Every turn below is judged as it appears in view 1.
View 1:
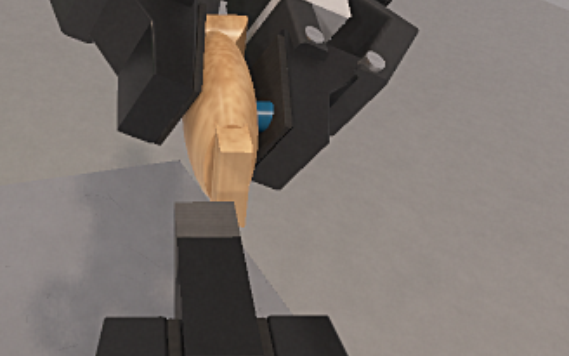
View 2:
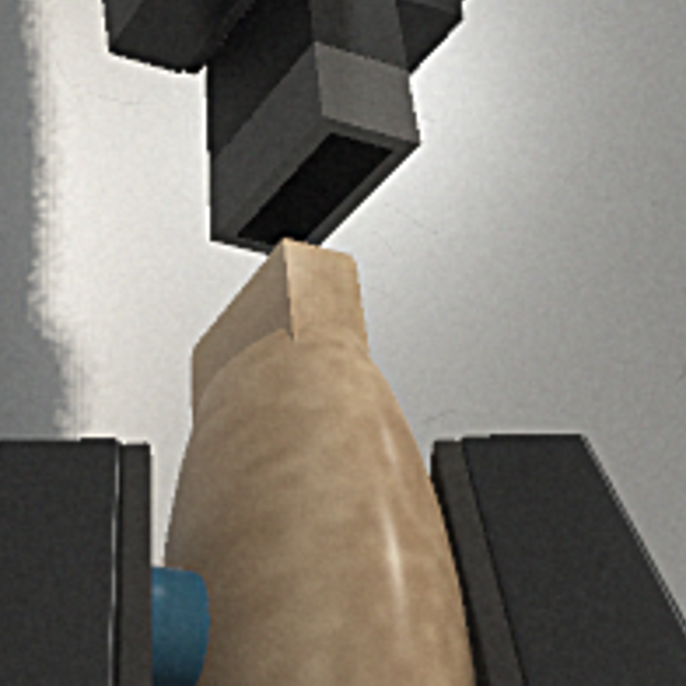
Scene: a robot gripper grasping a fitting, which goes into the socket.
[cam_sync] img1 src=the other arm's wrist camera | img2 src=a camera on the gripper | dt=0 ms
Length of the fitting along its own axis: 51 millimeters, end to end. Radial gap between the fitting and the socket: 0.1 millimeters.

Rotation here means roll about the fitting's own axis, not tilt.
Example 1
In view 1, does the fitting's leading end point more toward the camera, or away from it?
toward
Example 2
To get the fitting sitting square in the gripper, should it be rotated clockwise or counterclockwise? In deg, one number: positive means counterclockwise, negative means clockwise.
-22
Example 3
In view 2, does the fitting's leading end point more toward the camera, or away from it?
away
